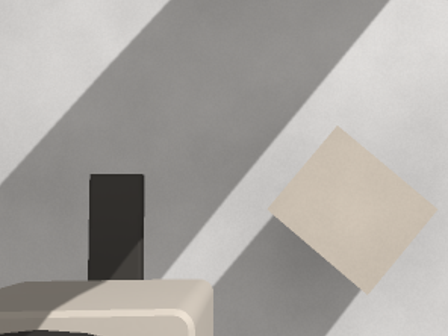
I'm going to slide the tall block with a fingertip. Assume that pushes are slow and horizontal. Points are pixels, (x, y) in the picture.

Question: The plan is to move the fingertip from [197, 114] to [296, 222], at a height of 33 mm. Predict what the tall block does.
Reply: It slides, and turns counterclockwise by about 30° (seen from above).
